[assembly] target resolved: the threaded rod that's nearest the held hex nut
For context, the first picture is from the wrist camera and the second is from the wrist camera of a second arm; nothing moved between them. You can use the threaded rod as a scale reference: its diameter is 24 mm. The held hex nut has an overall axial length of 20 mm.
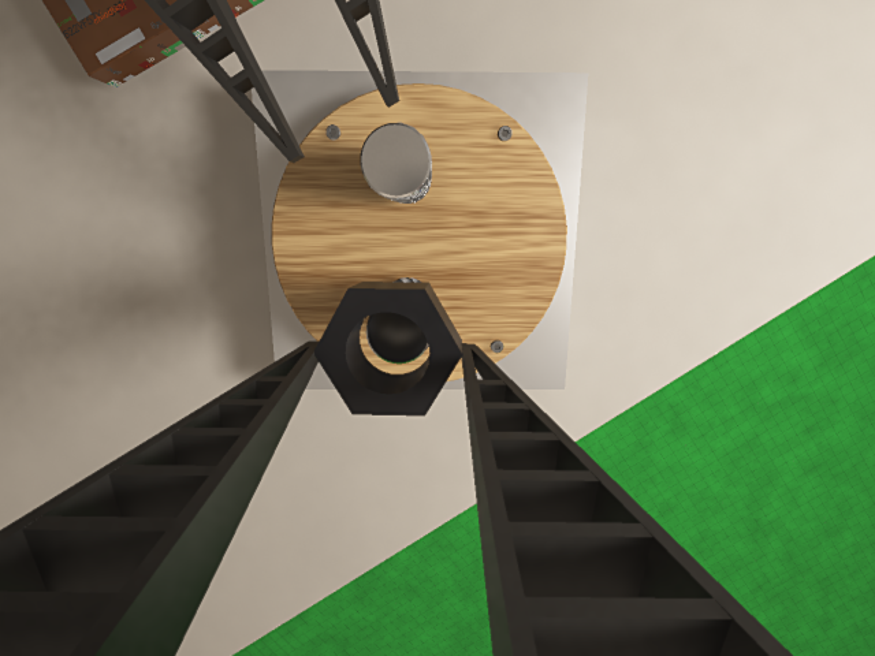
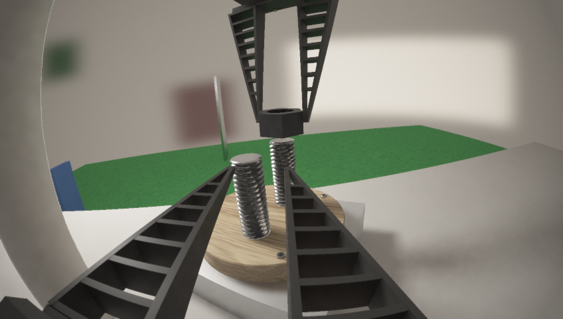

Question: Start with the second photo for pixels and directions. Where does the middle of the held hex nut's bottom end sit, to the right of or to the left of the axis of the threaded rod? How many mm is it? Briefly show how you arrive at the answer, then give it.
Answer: Leading end at (281, 132), threaded rod at (281, 140)
Gap along the axis ≈ 7.0 mm
Pushed straight on, it lands at (281, 140)
Its miss has a component of 0.2 px to the right
Scale that way ≈ 1.07 px/mm
Offset = 0.2 / 1.07 = 0.2 mm
Answer: Right, 0.2 mm

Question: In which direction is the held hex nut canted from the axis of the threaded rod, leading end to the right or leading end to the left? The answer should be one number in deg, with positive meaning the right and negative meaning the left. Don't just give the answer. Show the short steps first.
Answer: Leading end at (281, 132)
20 mm back along its center line: (280, 111)
If it were straight, that would be at (279, 111)
The difference has a component of 0.6 px to the right
At about 1.1 px/mm, that's 0.6 / 1.1 = 0.5 mm
Its tail end leans asin(0.5 / 20) = 1° that way, so its leading end points to the left
Answer: -1

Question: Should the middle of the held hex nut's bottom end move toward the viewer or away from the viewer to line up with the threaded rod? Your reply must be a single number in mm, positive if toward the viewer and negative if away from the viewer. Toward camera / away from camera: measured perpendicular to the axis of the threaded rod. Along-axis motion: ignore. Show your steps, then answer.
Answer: The second photo: leading end at (281, 132), threaded rod at (281, 140)
The first photo: leading end at (396, 338), threaded rod at (398, 333)
Let g be the gap along the axis, d the offset away from the second photo's camera, and s the offset to the right in the second photo
s ≈ 0.1 mm
In the second photo it looks 6.8 mm out along the axis: 0.98 g + 0.2 d = 6.8
In the first photo it looks -0.2 mm across the axis (right is positive): 0.7 d - 0.72 s = -0.2
Solving: g = 7.0 mm, d = -0.2 mm
Answer: -0.2
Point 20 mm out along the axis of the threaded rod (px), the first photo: (393, 349)
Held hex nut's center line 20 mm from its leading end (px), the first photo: (387, 353)
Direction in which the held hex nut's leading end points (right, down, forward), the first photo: [0.04, -0.20, 0.98]
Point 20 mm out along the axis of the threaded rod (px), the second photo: (279, 118)
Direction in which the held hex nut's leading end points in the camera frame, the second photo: [0.05, 0.94, 0.34]
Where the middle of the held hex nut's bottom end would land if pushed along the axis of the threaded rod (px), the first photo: (397, 333)
